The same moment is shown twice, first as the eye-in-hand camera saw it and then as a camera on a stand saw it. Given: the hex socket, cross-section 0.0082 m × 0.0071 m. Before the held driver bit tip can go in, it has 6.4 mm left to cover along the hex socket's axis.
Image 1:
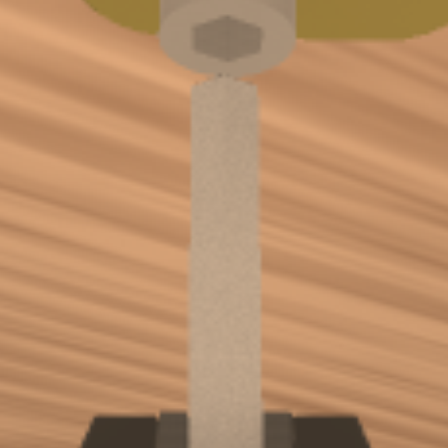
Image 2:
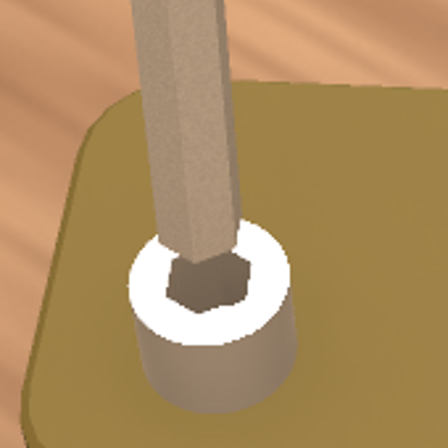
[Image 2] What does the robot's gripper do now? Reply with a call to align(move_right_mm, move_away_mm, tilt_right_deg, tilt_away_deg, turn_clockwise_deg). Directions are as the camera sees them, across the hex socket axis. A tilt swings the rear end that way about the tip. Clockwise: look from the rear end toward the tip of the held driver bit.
align(0.1, -0.1, -2, -1, 0)
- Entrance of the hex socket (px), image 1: [227, 39]
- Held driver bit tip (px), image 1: [224, 93]
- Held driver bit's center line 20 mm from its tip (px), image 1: [225, 273]
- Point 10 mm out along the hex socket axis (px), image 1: [224, 125]
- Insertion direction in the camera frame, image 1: [0.02, -0.94, 0.33]
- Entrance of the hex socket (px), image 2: [208, 279]
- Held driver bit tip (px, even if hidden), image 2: [201, 232]
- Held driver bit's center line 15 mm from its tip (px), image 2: [189, 112]
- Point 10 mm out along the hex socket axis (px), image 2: [197, 206]
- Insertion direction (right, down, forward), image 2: [0.03, 0.71, 0.71]
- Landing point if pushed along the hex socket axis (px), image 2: [208, 278]
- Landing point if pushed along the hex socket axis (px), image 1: [226, 38]
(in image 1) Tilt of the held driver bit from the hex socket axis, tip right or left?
Left
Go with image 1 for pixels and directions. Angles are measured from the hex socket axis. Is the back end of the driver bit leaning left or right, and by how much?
Right, 1.5°
